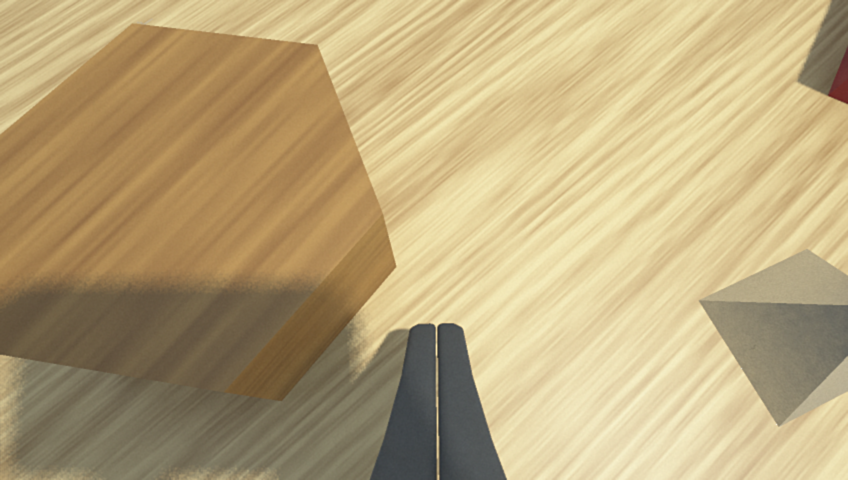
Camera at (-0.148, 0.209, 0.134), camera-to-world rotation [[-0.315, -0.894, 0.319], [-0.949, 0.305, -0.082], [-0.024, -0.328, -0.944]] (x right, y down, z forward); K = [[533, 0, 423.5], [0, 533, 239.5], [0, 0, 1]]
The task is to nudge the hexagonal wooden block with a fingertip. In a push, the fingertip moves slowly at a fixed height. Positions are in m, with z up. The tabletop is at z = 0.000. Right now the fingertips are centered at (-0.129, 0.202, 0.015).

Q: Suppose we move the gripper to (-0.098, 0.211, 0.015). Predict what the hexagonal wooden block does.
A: It slides, and turns counterclockwise by about 15° (seen from above).

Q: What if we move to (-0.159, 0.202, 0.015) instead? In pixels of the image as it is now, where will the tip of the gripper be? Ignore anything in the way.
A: (482, 464)

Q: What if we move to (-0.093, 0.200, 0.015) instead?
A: (396, 184)
